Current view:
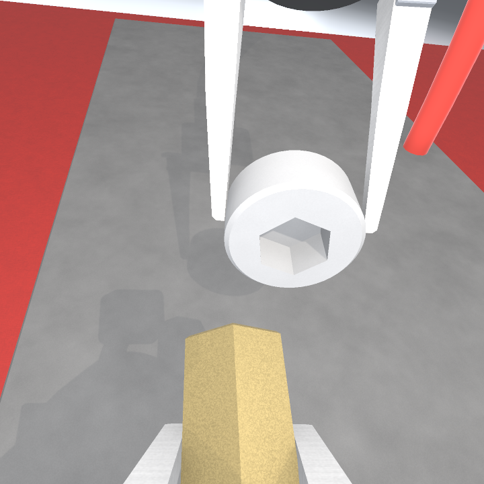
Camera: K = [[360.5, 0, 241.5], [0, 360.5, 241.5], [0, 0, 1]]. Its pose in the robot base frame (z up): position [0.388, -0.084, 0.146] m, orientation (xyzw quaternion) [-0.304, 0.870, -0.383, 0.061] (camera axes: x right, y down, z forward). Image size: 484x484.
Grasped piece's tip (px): (233, 343)
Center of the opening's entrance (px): (294, 248)
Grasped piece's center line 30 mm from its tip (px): (238, 439)
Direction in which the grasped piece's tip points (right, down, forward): [-0.06, -0.80, 0.60]
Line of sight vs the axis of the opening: 44°
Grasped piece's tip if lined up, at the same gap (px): (312, 360)
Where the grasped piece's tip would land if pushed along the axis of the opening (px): (235, 230)

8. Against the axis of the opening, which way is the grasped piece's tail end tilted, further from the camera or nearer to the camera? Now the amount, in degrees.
Further, 11°

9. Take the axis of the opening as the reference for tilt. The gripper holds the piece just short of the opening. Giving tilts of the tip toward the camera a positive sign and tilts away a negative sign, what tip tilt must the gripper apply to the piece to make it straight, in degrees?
-11°

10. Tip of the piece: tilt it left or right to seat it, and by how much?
Right by 3°

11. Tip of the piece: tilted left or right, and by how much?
Left by 3°

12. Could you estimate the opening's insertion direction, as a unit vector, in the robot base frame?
[0.57, -0.82, -0.05]

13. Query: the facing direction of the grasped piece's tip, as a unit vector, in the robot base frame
[0.64, -0.76, 0.13]

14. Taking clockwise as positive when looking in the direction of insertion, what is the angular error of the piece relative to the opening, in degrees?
5°

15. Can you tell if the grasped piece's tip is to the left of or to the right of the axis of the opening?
Left

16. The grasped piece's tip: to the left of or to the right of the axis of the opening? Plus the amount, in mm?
Left, 28.0 mm

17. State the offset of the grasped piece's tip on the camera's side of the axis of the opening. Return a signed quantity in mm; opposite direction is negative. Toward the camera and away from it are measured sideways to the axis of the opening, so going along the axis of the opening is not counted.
+14.4

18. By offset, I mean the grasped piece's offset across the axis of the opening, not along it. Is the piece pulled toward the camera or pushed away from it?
pulled
